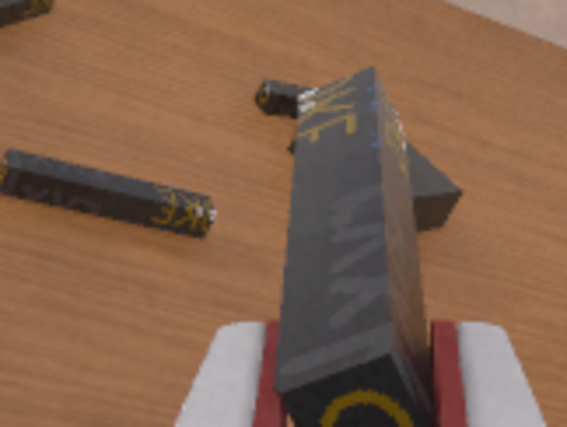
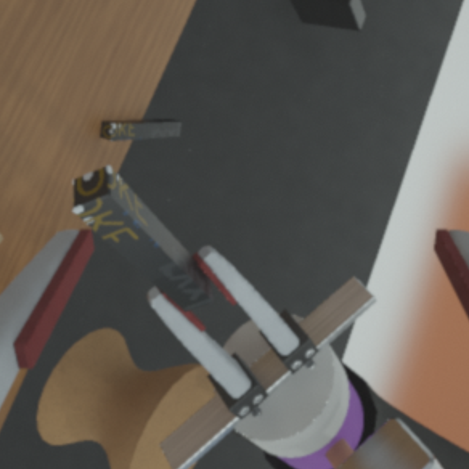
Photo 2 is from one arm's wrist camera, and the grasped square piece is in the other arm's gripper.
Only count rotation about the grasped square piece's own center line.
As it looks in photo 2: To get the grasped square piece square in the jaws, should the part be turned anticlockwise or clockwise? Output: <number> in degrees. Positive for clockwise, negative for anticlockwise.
-22.8
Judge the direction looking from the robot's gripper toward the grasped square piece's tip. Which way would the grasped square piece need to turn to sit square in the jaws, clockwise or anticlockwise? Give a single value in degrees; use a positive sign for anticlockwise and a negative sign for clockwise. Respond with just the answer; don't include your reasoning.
-22.8
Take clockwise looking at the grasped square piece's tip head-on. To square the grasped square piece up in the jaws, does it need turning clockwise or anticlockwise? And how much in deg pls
Anticlockwise, 22.8°
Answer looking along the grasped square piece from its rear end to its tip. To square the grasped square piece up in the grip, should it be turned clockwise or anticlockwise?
Clockwise
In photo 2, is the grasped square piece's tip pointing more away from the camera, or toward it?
Toward
